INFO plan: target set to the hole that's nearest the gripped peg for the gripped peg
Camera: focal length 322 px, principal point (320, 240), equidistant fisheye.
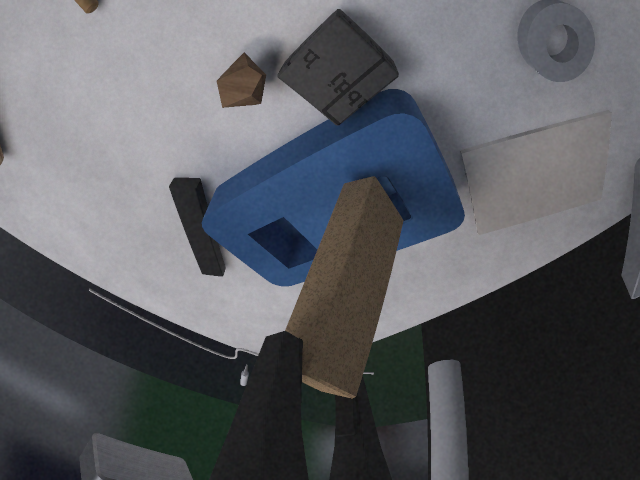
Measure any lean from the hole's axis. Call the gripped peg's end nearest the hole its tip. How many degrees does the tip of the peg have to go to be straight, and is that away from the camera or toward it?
5°, away from the camera

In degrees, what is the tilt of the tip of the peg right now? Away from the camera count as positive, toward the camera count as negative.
-5°

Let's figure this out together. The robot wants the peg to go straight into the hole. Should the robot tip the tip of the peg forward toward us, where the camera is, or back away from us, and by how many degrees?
Back away from us, 5 degrees.

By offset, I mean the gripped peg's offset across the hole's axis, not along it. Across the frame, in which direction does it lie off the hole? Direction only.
left

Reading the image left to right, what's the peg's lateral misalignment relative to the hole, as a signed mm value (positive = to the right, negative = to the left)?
-4 mm

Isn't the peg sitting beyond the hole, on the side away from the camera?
No

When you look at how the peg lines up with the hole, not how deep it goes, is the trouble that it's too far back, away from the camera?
No

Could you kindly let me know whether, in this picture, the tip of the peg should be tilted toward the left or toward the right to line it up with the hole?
The tip should be tilted toward the left.
